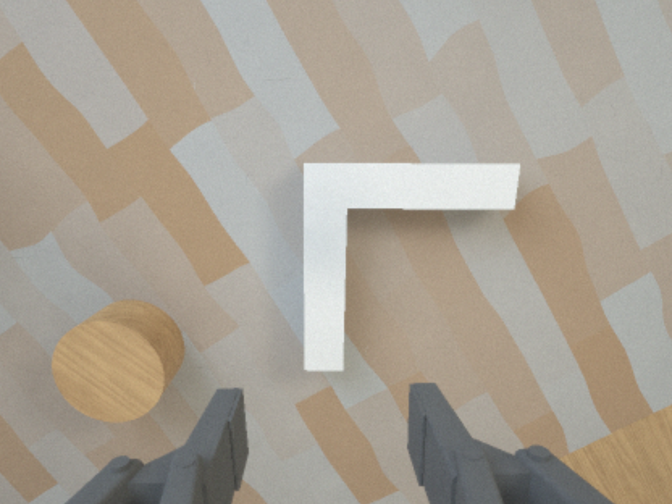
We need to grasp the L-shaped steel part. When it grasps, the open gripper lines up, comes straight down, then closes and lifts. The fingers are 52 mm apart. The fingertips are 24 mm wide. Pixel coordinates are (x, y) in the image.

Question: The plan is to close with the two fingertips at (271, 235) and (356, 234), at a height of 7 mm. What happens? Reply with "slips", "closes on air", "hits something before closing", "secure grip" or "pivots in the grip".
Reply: secure grip
